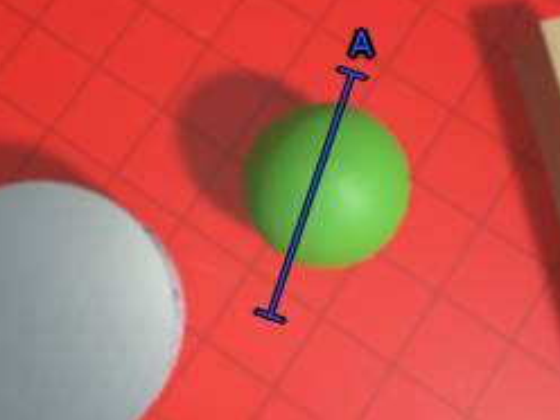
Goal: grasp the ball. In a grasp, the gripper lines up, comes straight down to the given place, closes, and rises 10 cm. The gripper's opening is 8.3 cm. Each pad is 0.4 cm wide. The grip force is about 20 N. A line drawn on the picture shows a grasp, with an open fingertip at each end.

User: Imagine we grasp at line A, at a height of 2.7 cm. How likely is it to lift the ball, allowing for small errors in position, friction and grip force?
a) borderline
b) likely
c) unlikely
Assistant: b
